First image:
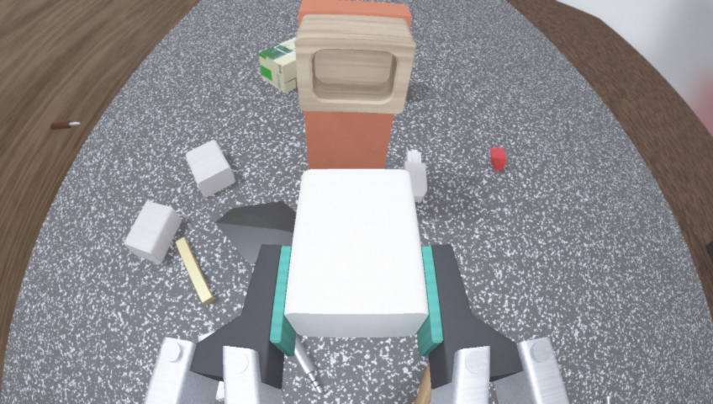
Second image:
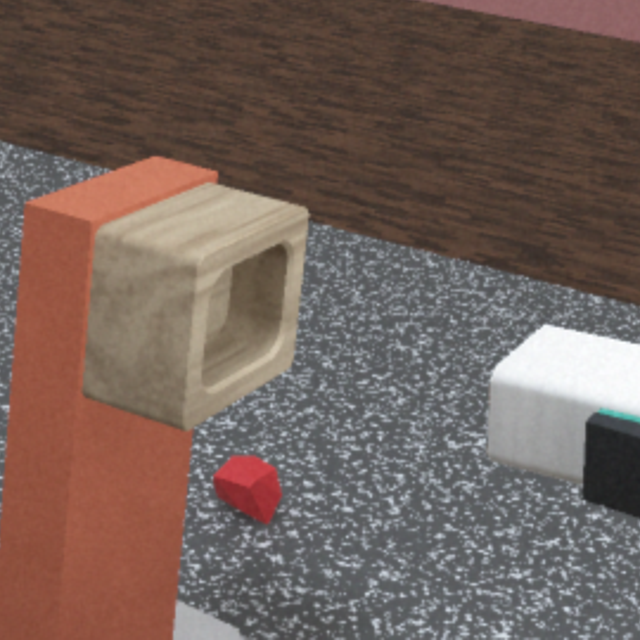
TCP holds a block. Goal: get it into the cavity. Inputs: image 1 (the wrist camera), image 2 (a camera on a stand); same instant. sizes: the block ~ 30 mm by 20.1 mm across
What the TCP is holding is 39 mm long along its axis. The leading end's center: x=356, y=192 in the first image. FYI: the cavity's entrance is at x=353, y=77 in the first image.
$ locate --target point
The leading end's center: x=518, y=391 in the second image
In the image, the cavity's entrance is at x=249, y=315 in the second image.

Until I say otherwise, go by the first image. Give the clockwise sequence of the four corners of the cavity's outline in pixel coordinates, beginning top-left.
x=311, y=50, x=399, y=54, x=391, y=103, x=312, y=100

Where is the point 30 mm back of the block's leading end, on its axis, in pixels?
x=356, y=289

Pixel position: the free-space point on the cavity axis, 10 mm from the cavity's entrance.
x=354, y=90

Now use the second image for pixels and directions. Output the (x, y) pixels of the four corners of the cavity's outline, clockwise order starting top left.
x=213, y=279, x=294, y=239, x=282, y=348, x=201, y=396

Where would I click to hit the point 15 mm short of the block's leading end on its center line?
x=589, y=408

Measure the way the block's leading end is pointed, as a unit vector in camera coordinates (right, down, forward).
[-0.86, -0.11, 0.50]

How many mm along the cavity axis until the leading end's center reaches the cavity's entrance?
62 mm

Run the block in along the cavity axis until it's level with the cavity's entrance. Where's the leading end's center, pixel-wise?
x=249, y=312

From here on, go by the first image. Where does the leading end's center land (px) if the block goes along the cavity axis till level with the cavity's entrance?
x=353, y=76

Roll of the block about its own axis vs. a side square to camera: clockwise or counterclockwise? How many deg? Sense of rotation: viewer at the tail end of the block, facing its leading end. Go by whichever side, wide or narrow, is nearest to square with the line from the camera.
0°

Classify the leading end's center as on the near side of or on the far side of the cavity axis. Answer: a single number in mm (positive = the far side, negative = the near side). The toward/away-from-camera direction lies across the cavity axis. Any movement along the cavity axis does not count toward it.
-1

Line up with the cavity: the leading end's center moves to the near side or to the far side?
Far side

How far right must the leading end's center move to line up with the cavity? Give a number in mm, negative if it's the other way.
0

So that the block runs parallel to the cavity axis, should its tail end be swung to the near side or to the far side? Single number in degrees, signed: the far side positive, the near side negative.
4

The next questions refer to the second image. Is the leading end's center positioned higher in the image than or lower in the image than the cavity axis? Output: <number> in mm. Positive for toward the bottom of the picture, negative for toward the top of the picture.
-1

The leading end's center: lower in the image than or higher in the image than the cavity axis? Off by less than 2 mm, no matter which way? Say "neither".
neither
